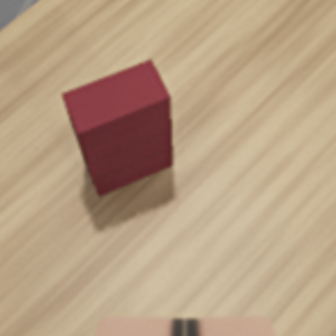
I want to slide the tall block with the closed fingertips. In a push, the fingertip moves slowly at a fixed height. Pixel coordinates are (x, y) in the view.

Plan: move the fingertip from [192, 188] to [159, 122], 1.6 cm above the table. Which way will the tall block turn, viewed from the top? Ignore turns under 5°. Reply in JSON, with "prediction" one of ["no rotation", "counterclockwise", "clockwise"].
{"prediction": "counterclockwise"}
